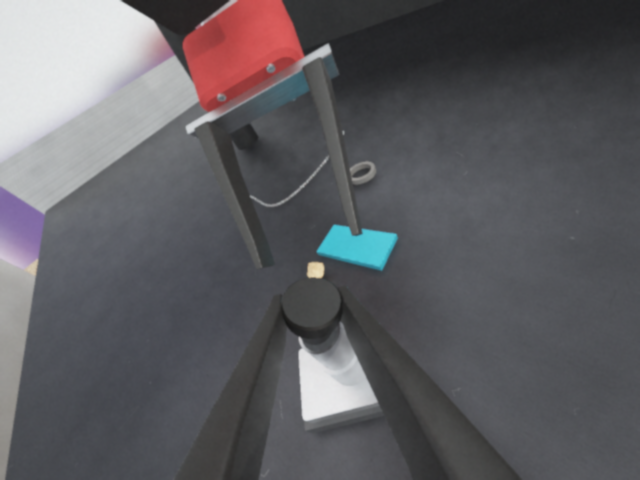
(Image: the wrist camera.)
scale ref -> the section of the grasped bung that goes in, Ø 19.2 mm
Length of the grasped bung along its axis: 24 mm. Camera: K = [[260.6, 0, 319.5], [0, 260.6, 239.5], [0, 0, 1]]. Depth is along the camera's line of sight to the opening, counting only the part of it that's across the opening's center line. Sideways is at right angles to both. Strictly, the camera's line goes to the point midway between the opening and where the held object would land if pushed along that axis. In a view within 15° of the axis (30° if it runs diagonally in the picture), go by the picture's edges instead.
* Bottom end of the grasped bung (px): [314, 328]
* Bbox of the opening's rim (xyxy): [301, 312, 337, 351]
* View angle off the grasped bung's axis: 28°
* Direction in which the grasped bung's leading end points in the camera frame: [0.05, 0.72, 0.69]
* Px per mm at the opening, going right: 2.1
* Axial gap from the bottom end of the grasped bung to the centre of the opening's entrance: 3.2 mm
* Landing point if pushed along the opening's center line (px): [317, 330]
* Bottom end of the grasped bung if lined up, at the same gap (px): [316, 328]

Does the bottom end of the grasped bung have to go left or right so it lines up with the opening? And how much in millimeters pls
0.4 mm right

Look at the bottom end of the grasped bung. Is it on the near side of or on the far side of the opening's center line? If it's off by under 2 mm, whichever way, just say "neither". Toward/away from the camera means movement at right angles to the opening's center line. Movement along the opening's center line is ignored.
neither

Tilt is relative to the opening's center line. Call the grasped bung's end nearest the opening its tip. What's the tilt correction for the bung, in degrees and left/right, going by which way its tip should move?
17° right

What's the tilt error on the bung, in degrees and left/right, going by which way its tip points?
17° left
